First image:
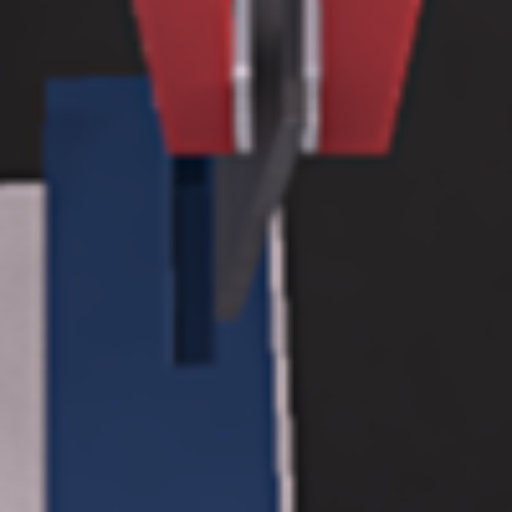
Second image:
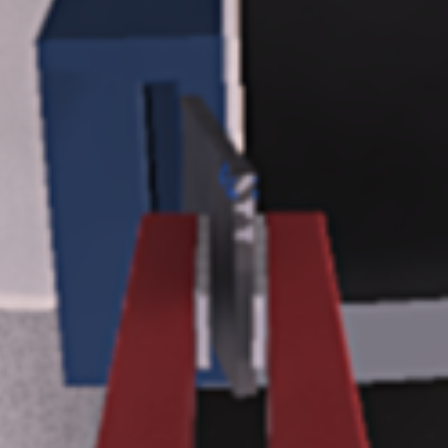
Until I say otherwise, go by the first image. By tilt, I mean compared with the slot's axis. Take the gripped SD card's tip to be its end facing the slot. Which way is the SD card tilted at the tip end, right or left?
Left
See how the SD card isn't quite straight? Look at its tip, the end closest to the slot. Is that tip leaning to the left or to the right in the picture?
Left
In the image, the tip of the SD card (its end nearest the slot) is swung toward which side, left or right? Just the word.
left
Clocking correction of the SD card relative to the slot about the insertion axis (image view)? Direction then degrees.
CCW 2.2 deg
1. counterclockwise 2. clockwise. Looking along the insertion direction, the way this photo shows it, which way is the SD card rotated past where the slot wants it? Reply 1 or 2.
2
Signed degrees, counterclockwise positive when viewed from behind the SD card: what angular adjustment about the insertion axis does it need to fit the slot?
+2.2
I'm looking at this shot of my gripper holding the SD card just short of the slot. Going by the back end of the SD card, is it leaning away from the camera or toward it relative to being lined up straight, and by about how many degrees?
Away from the camera, 5.1°
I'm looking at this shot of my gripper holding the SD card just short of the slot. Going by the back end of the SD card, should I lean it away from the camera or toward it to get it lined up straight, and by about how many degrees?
Toward the camera, 5.1°
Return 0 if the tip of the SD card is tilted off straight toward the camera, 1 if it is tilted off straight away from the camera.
0
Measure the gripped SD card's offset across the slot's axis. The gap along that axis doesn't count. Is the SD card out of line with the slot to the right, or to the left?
right
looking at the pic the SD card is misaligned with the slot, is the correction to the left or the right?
to the left
